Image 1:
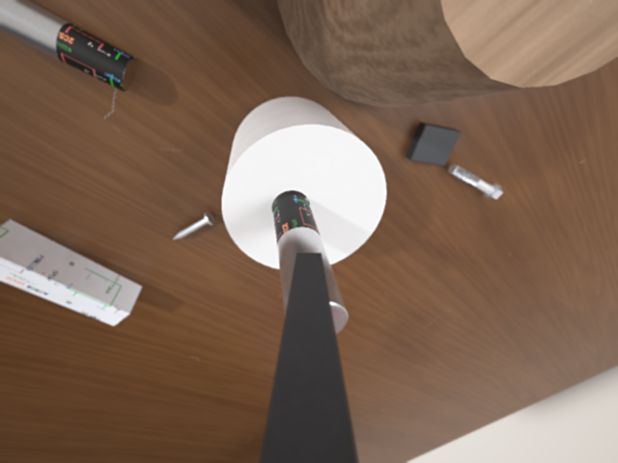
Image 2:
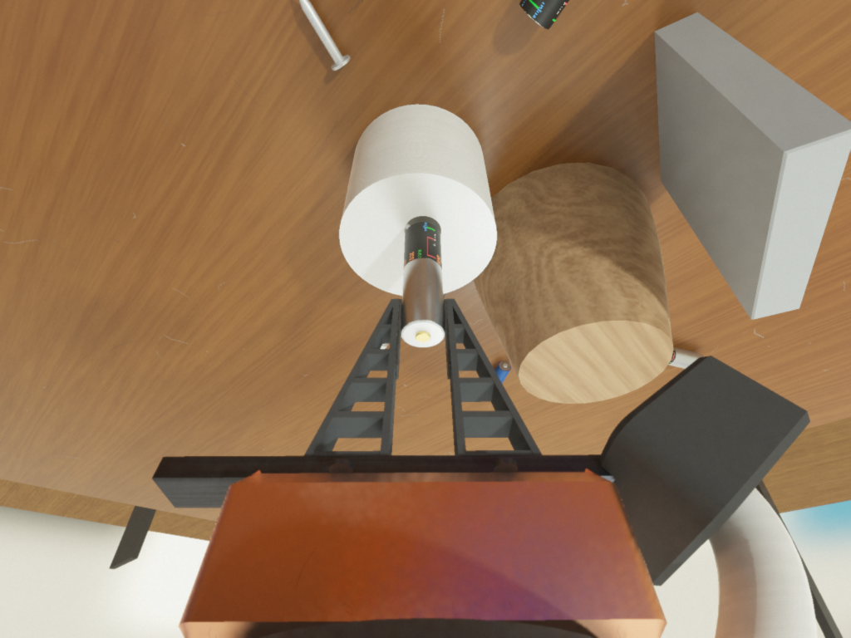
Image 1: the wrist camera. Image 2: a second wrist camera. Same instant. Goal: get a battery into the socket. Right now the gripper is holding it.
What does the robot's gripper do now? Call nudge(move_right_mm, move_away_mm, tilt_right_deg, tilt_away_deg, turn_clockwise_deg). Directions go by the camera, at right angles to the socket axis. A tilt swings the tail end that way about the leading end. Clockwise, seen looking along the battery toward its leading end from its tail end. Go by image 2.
nudge(0.1, 0.0, 0, 0, 0)

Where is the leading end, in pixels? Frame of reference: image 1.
(292, 211)

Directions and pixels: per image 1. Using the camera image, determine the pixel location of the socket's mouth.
(291, 207)

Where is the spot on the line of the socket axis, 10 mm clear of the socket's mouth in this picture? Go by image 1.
(294, 221)

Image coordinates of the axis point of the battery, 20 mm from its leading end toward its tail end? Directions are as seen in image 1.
(299, 243)

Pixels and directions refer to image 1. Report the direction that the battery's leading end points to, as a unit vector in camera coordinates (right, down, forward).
[-0.17, -0.57, 0.80]

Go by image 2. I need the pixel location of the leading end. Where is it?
(422, 235)

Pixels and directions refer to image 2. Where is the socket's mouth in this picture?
(422, 231)

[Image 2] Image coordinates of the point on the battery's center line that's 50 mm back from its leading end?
(422, 335)

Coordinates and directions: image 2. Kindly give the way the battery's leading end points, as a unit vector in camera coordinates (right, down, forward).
[-0.01, -0.77, 0.64]

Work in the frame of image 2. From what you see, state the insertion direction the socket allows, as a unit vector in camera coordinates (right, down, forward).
[-0.01, -0.76, 0.64]

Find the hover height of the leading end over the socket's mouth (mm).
3.0 mm

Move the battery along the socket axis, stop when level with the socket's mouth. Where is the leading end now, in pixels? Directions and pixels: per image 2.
(422, 231)

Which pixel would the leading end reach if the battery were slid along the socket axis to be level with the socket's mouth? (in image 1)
(291, 207)
